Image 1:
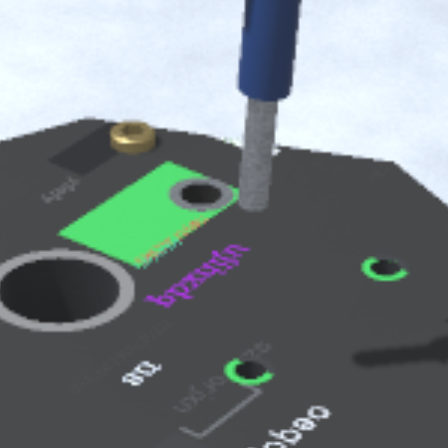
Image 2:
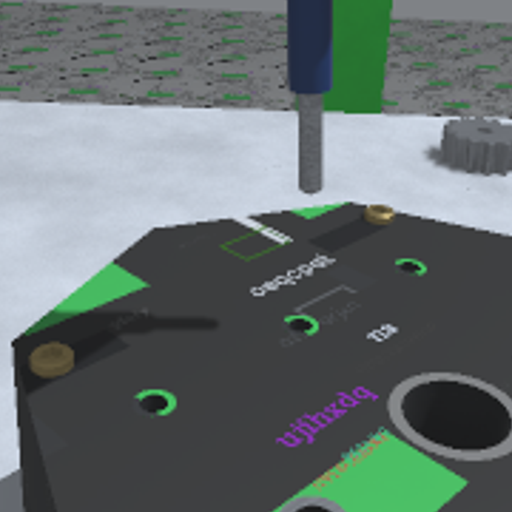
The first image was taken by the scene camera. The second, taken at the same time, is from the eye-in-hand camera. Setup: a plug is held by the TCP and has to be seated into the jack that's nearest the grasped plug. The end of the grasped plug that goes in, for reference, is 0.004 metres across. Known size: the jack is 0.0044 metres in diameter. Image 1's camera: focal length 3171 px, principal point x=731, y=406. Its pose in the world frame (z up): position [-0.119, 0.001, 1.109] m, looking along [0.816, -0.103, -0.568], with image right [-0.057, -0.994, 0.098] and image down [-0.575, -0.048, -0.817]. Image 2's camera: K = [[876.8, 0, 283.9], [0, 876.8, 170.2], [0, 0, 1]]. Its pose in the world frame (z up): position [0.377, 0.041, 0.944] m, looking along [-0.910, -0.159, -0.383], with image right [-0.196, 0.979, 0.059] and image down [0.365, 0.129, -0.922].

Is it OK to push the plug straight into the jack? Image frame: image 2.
No. Swing the plug's tail end 4° to the right, pivoting on its tip. Then slide it straight in.
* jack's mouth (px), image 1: x=249, y=370
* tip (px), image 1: x=252, y=207
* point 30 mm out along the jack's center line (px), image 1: x=252, y=184
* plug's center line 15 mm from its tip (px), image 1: x=262, y=108
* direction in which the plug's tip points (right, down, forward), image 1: [-0.17, 0.82, 0.54]
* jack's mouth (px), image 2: x=300, y=325
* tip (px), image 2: x=310, y=190
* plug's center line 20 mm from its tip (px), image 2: x=310, y=75
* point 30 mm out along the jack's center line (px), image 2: x=312, y=170
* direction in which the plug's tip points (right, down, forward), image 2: [0.02, 0.92, 0.39]
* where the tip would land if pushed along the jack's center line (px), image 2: x=300, y=325
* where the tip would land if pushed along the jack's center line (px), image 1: x=249, y=370
